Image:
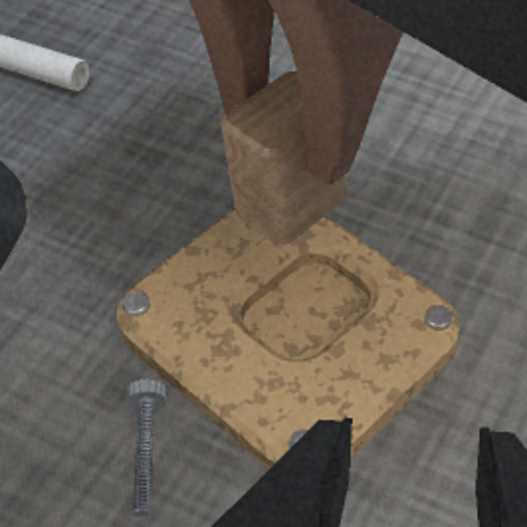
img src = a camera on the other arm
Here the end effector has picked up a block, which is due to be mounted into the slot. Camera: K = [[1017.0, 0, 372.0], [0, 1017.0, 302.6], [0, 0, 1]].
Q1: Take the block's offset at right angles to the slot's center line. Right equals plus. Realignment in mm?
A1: 0.9 mm

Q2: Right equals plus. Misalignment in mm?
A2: -0.9 mm

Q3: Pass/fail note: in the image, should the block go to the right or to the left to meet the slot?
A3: To the right
